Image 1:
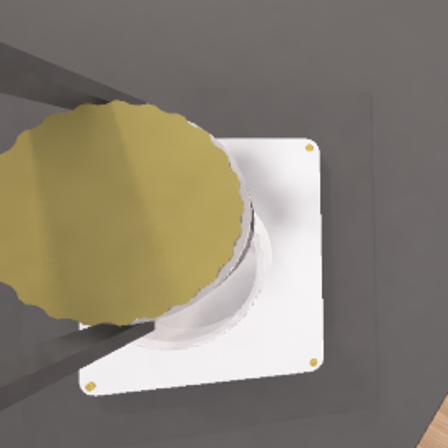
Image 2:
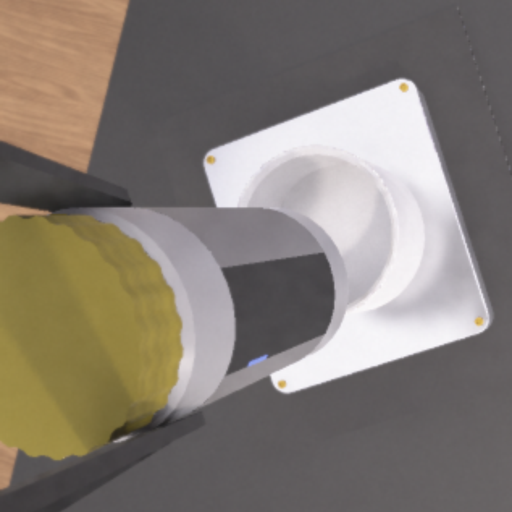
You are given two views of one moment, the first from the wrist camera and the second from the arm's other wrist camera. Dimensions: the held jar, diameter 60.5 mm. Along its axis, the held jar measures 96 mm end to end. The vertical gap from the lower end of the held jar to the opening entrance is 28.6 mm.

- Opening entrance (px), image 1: (177, 267)
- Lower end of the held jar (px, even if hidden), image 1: (177, 225)
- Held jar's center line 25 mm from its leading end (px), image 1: (167, 222)
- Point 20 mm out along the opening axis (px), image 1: (165, 272)
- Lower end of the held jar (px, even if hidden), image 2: (279, 284)
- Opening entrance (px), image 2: (314, 232)
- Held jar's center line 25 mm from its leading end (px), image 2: (237, 294)
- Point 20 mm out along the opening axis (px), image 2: (291, 230)
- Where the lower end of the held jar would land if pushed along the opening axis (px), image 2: (313, 282)
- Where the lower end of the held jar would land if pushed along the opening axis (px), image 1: (193, 223)
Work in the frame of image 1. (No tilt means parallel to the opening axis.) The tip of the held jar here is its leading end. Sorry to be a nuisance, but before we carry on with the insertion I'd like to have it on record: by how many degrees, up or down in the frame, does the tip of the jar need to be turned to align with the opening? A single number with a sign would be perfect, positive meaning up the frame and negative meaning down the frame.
+4°
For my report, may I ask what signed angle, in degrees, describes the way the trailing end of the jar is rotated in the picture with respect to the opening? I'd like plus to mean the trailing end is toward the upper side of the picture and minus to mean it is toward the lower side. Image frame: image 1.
+4°
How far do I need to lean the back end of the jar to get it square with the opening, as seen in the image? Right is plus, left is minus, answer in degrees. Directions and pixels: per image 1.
-5°
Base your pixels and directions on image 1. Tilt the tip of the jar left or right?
Right
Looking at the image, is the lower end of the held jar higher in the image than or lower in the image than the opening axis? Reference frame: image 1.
Higher
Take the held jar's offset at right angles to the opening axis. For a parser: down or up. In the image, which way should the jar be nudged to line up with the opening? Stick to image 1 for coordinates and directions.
down
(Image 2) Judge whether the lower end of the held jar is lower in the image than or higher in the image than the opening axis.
Lower
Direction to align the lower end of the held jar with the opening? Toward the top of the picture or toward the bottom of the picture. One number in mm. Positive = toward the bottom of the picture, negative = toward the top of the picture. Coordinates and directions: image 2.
-22
